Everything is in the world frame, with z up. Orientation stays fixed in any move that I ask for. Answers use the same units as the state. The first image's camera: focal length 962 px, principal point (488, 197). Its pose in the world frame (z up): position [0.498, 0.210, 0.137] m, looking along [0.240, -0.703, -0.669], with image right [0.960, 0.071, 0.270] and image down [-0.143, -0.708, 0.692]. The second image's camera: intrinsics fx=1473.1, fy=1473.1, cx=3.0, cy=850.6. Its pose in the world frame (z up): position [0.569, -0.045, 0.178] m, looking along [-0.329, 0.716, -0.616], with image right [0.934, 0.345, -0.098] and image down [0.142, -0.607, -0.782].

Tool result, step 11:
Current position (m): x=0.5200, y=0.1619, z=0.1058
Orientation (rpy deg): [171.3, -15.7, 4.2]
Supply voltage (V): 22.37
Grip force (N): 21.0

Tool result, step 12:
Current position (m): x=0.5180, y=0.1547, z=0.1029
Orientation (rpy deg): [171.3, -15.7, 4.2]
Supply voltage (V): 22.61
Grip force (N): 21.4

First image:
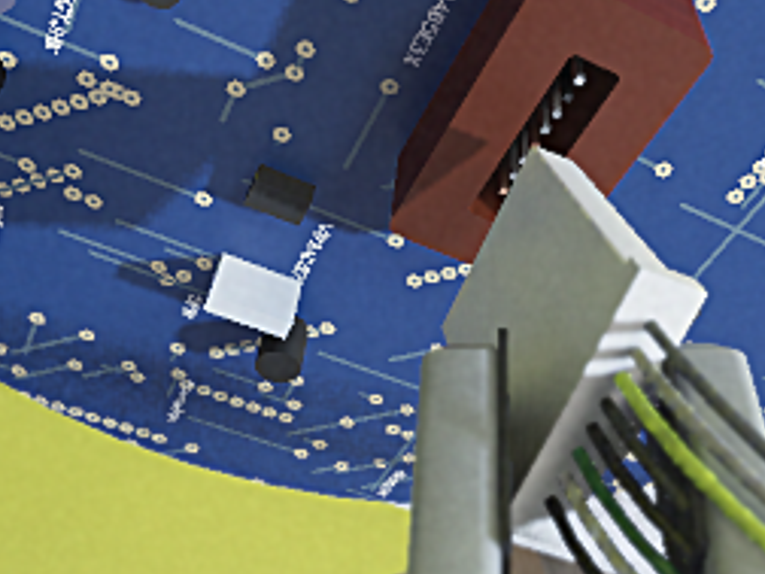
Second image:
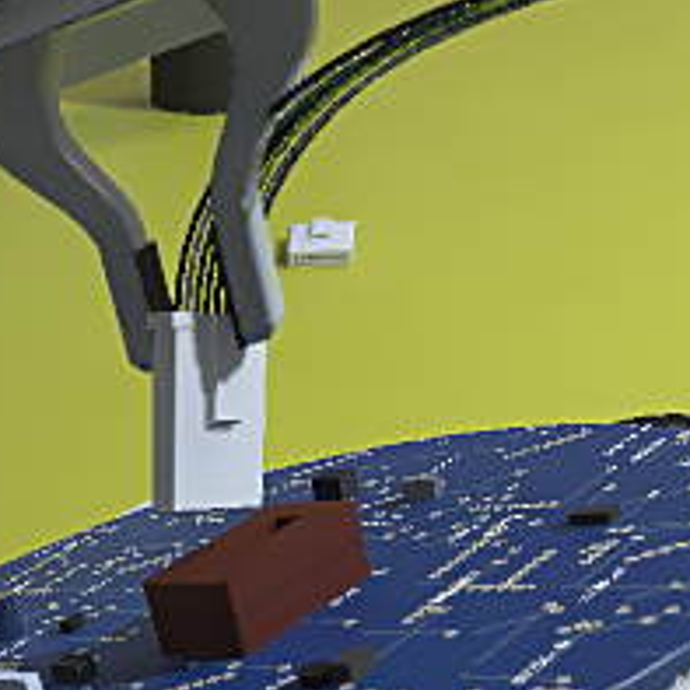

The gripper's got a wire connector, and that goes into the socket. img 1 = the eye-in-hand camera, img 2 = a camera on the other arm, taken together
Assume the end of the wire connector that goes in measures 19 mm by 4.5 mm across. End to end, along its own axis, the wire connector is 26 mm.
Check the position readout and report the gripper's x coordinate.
0.5180

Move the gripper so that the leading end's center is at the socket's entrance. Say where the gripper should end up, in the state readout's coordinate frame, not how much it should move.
x=0.5229, y=0.1596, z=0.0960

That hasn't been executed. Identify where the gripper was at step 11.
x=0.5200, y=0.1619, z=0.1058

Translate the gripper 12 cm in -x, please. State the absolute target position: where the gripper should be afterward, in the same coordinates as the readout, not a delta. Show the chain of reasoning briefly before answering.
Now at x=0.5180, y=0.1547, z=0.1029
Move by x=-0.1200, y=0.0000, z=0.0000
x: 0.5180 - 0.1200 = 0.3980
y: 0.1547 + 0.0000 = 0.1547
z: 0.1029 + 0.0000 = 0.1029
Answer: x=0.3980, y=0.1547, z=0.1029
